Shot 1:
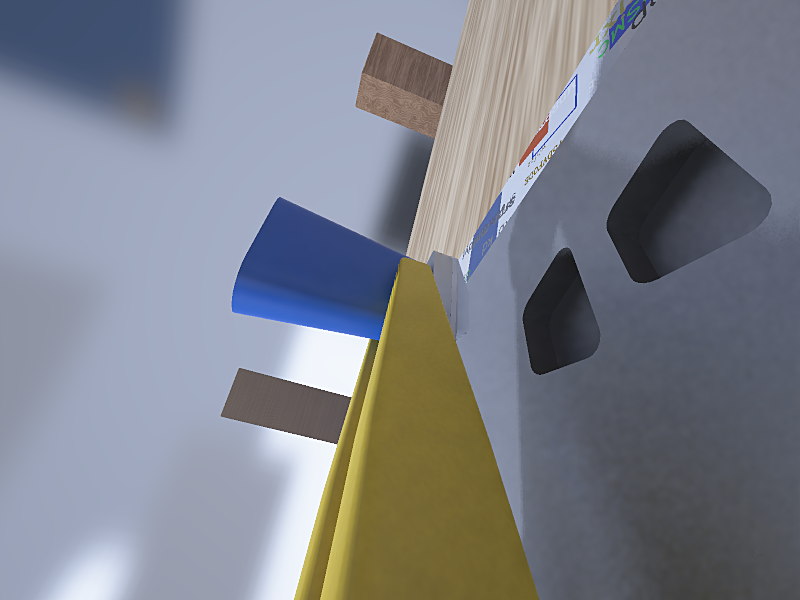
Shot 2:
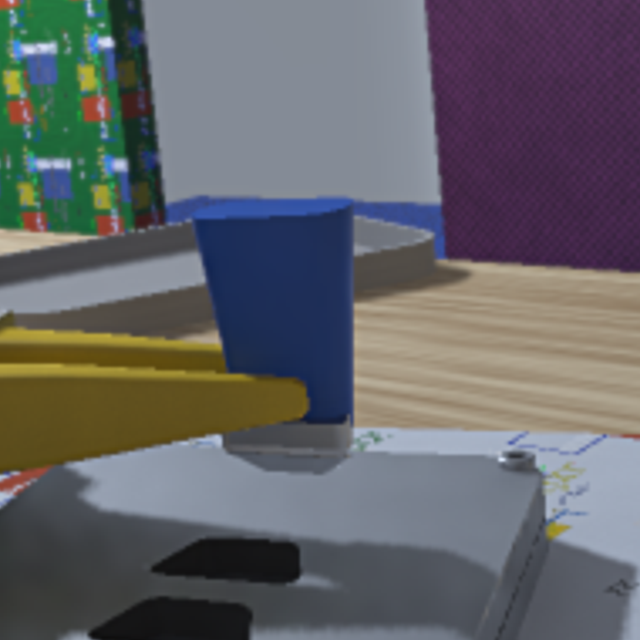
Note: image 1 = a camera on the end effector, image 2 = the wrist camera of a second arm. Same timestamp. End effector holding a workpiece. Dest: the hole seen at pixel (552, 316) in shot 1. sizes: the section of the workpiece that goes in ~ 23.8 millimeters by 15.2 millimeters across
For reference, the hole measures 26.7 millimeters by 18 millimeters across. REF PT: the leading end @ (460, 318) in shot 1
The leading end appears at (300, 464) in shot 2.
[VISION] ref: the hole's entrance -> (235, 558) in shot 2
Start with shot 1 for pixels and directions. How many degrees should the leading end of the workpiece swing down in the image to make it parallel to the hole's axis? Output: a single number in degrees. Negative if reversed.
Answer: -1
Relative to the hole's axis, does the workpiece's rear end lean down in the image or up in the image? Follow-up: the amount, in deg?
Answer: Up, 1°
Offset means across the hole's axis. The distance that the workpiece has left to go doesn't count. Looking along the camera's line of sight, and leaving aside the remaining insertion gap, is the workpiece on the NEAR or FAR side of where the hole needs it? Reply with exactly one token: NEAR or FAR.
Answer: FAR
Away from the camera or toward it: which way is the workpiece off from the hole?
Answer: away
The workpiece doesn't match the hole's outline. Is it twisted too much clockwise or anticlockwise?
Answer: clockwise
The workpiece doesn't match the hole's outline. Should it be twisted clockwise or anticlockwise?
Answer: anticlockwise
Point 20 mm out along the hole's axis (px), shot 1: (459, 285)
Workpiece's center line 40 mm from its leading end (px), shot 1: (293, 263)
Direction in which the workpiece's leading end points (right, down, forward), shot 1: [0.93, 0.30, 0.19]
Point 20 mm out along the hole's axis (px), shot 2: (223, 448)
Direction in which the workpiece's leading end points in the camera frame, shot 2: [0.15, 0.97, 0.17]
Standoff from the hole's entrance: 1.17 cm
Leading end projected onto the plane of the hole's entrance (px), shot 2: (307, 526)
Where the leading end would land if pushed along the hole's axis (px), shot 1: (505, 332)
